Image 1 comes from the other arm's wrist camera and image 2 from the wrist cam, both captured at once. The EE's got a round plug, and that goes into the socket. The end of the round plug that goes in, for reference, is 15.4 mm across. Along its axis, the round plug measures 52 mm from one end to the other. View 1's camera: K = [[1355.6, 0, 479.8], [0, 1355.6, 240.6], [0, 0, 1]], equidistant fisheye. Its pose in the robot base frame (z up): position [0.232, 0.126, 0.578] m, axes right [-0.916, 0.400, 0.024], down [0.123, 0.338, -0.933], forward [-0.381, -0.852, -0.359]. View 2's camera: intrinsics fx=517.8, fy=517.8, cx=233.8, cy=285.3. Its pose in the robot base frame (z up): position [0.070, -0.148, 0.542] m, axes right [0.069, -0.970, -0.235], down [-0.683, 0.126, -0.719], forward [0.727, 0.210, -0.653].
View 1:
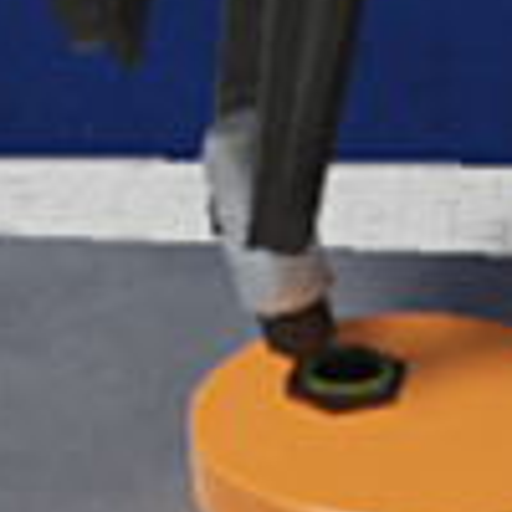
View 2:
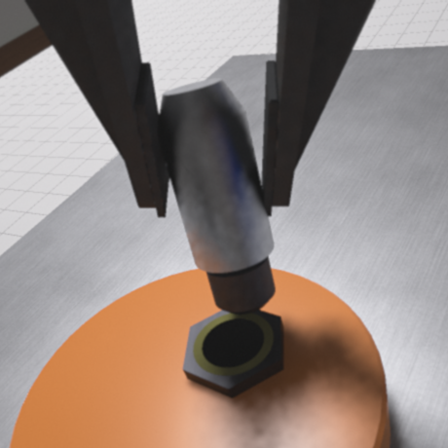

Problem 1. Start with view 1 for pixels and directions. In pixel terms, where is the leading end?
x=304, y=346
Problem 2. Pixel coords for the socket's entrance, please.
x=346, y=370
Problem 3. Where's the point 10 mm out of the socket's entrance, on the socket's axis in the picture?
x=345, y=328
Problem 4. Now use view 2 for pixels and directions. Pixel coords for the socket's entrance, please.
x=232, y=342
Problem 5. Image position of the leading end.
x=247, y=302
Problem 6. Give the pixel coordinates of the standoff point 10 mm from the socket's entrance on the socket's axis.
x=222, y=314
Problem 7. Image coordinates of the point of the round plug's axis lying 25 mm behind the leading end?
x=223, y=209
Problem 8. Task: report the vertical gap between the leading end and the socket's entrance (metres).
0.005 m
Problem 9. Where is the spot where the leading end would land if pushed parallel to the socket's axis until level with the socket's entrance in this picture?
x=251, y=316
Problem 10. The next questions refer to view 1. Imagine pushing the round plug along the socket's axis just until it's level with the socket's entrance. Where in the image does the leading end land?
x=304, y=367
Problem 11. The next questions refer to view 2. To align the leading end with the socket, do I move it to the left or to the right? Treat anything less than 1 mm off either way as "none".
Left
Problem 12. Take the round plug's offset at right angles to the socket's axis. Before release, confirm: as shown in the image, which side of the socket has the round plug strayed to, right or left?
Right
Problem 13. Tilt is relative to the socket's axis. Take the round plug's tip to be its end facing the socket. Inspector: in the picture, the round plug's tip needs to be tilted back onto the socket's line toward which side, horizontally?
Right
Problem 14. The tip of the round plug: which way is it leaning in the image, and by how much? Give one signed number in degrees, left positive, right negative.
3.2°
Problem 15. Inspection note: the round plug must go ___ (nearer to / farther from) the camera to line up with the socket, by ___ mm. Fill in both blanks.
Nearer to, 6 mm
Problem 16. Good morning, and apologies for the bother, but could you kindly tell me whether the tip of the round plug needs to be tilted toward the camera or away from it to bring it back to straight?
Away
